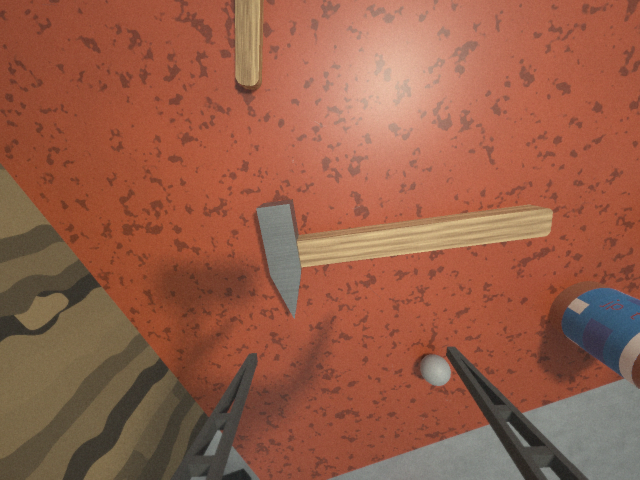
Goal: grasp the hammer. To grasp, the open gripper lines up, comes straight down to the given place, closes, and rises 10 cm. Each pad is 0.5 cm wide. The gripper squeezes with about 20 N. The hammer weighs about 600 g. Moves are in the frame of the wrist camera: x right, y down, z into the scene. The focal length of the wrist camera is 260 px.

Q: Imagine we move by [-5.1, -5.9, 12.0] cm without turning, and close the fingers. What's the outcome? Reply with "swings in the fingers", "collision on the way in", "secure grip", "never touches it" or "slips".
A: secure grip

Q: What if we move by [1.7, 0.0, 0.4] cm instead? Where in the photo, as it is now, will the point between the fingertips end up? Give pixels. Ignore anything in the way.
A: [387, 351]

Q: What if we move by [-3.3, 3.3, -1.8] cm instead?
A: [266, 466]

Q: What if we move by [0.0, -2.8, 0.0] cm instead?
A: [351, 289]

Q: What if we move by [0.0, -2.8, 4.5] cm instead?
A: [342, 275]
